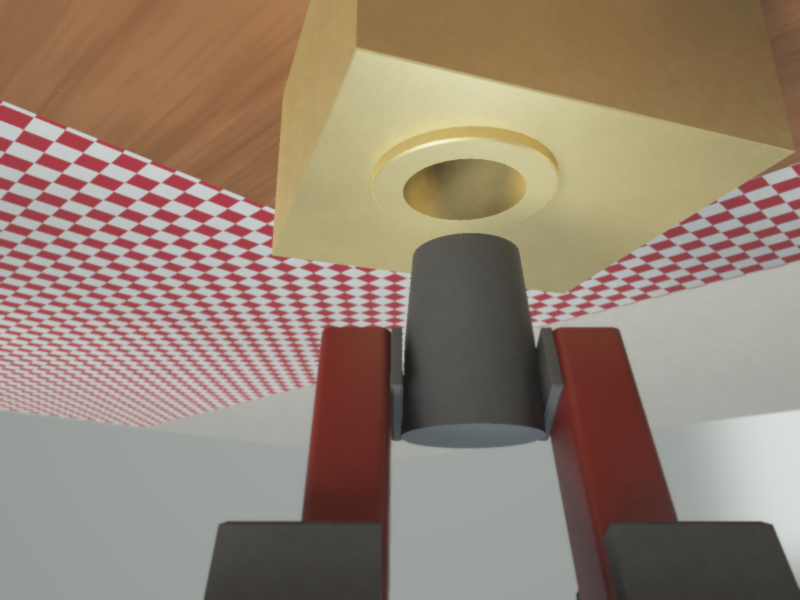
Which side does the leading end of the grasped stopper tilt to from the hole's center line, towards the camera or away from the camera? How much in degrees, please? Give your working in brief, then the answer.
Leading end at (465, 257)
30 mm back along its center line: (471, 395)
If it were straight, that would be at (471, 396)
The difference has a component of 0.6 px towards the camera
At about 1.06 px/mm, that's 0.6 / 1.06 = 0.6 mm
Its rear end leans asin(0.6 / 30) = 1° that way, so its leading end points away from the camera
=> Away, 1°

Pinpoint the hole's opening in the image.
(464, 192)

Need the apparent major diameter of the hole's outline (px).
124 px

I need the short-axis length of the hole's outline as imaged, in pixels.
61 px

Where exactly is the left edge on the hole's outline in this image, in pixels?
(403, 195)

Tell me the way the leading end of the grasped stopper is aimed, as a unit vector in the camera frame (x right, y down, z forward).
[0.00, -0.93, 0.36]

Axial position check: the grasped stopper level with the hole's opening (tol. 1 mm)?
No

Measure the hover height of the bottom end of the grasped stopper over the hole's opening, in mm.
14.9 mm

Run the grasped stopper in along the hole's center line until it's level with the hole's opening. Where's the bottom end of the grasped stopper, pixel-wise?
(463, 195)

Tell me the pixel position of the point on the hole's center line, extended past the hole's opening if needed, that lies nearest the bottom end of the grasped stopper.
(466, 254)

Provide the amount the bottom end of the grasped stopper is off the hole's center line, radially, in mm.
1.4 mm
